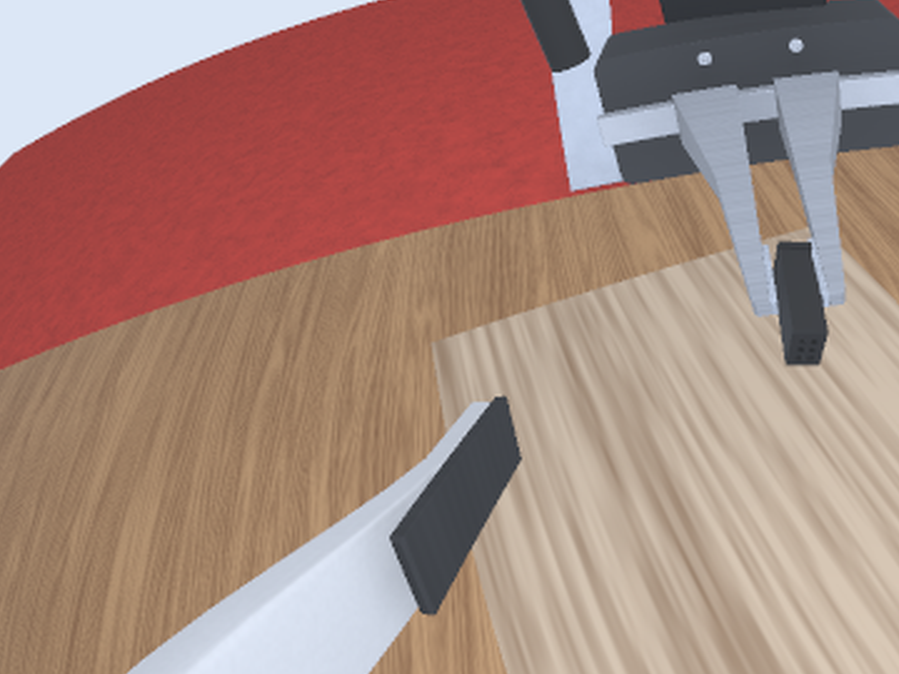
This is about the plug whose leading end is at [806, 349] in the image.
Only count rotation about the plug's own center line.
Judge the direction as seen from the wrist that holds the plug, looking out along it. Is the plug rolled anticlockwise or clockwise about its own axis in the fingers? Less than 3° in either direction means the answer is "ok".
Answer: anticlockwise
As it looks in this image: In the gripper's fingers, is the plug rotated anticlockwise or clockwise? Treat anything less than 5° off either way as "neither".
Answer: clockwise
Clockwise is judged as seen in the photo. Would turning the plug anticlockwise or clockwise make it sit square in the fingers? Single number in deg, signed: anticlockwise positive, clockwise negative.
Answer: 13.9
